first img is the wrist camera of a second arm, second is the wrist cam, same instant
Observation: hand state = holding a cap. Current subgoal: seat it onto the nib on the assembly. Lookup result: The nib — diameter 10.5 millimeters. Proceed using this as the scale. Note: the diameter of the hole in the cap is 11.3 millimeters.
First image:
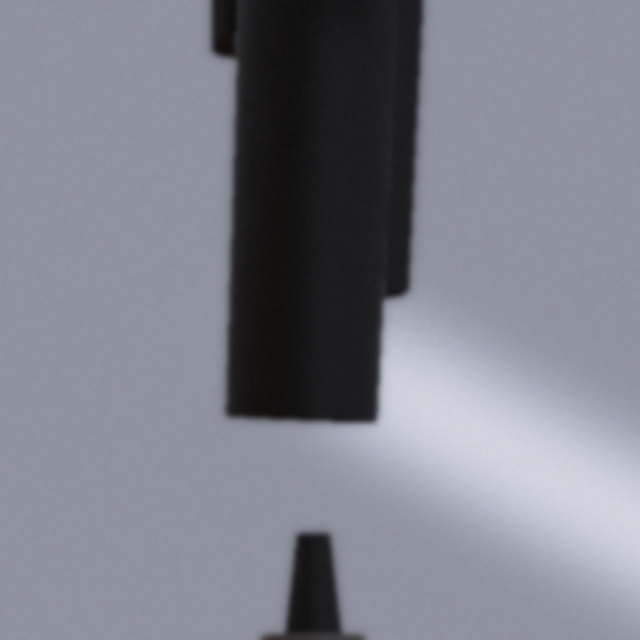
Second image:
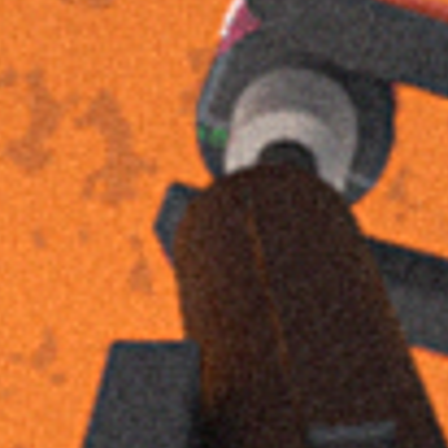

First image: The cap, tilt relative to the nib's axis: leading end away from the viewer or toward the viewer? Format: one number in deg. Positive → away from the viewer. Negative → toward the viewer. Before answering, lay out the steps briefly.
Leading end at (301, 421)
30 mm back along its center line: (315, 66)
If it were straight, that would be at (301, 82)
The difference has a component of 19.6 px toward the viewer
At about 4.65 px/mm, that's 19.6 / 4.65 = 4.2 mm
Its rear end leans asin(4.2 / 30) = 8° that way, so its leading end points away from the viewer
So: 8
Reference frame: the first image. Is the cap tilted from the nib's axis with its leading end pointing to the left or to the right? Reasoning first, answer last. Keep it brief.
Leading end at (301, 421)
30 mm back along its center line: (315, 66)
If it were straight, that would be at (301, 82)
The difference has a component of 14.2 px to the right
At about 11.47 px/mm, that's 14.2 / 11.47 = 1.2 mm
Its rear end leans asin(1.2 / 30) = 2° that way, so its leading end points to the left
So: left
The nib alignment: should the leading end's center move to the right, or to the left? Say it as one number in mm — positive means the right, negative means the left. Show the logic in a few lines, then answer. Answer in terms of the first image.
Leading end at (301, 421), nib at (313, 533)
Gap along the axis ≈ 9.9 mm
Pushed straight on, it lands at (301, 533)
Its miss has a component of 11.8 px to the left
Scale that way ≈ 11.26 px/mm
Offset = 11.8 / 11.26 = 1.0 mm
So: 1.0
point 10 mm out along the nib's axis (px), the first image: (313, 420)
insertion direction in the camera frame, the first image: [0.00, 1.00, 0.00]
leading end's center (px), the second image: (268, 253)
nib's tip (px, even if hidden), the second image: (278, 201)
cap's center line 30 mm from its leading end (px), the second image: (310, 409)
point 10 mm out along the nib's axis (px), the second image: (270, 239)
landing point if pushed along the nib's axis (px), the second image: (276, 214)
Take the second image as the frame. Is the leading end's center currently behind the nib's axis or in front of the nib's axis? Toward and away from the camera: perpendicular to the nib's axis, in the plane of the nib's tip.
behind
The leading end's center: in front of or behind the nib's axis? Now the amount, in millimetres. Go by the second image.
behind, 1.1 mm
